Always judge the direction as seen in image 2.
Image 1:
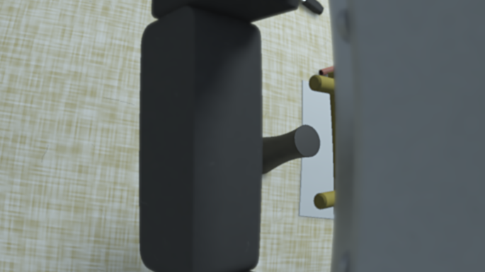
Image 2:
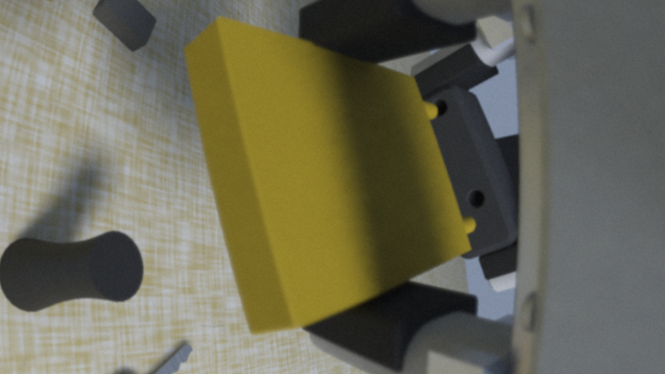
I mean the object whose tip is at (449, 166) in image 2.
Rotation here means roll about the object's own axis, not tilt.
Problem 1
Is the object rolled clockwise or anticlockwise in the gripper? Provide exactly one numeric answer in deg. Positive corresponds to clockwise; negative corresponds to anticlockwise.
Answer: -19
